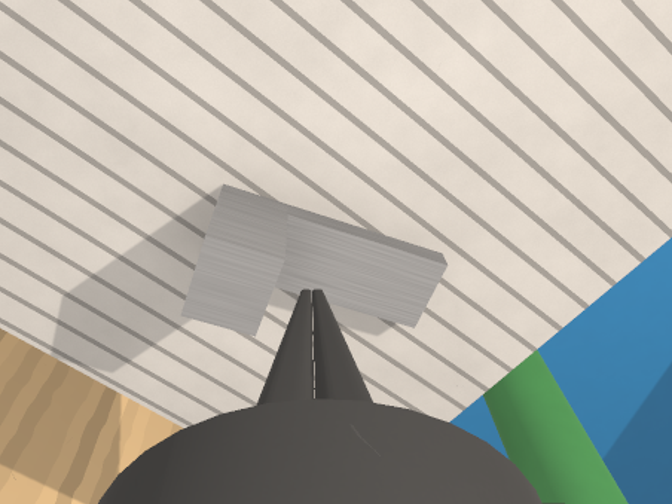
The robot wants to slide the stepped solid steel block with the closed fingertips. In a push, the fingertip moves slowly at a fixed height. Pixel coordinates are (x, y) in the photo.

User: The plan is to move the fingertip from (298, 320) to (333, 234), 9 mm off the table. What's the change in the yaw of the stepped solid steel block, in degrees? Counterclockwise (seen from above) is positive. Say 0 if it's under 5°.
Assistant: 46
